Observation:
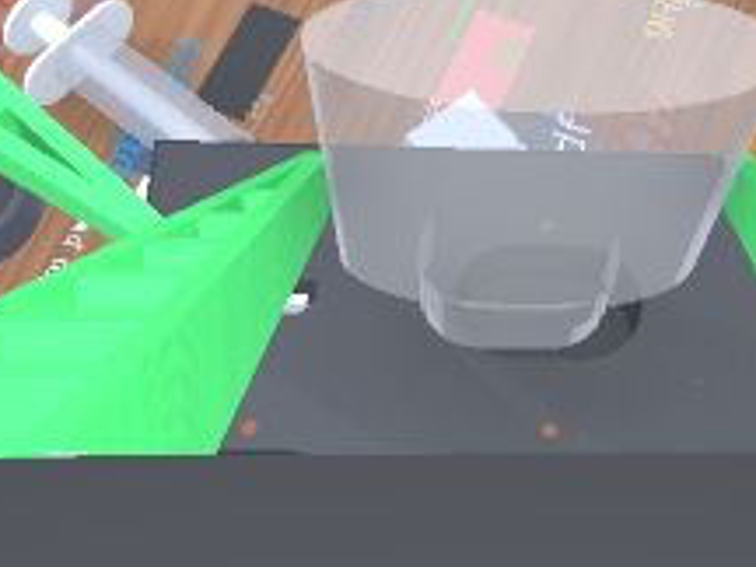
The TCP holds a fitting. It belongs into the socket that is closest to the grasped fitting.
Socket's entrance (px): (548, 301)
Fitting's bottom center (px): (513, 295)
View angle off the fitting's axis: 21°
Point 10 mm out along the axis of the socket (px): (553, 275)
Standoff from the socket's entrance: 2.3 mm
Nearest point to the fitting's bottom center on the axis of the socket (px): (549, 295)
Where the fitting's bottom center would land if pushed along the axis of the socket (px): (512, 300)
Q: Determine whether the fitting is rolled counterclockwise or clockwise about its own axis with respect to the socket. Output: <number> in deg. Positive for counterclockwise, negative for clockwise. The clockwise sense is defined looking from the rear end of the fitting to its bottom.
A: 0
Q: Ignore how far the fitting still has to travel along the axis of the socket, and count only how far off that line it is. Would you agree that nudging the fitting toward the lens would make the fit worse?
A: Yes
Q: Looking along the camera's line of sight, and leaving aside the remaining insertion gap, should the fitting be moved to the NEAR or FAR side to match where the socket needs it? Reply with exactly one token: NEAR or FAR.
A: FAR
